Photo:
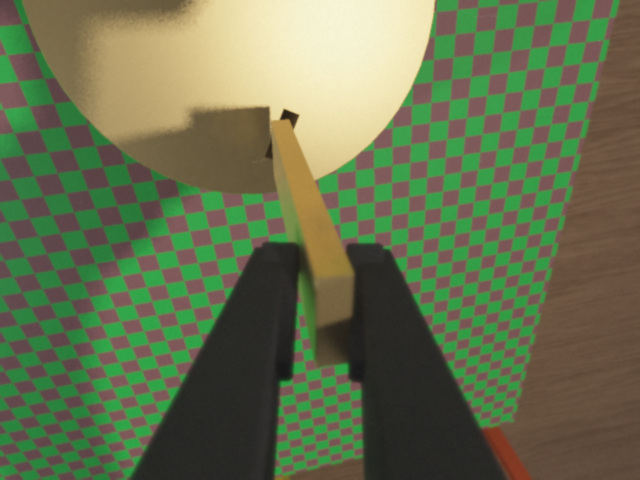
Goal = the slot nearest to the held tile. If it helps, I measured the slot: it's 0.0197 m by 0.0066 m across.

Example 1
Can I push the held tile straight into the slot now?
Not yet. Roll the held tile 24.1° clockwise, as seen from its tail end. Shift the held tile 2 mm right and 2 mm to the far side. Then guide it straight in.

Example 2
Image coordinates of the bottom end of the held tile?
(281, 148)

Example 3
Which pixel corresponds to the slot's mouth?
(282, 136)

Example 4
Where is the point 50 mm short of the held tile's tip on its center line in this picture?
(301, 217)

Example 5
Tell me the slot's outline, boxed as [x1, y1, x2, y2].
[264, 108, 300, 162]

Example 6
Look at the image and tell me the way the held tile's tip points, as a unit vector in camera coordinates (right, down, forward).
[-0.18, -0.51, 0.84]

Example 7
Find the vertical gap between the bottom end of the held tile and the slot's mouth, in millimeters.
19 mm

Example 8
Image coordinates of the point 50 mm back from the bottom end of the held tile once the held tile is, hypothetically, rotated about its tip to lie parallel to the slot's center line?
(304, 213)

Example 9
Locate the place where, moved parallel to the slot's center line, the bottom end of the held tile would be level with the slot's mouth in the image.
(275, 132)
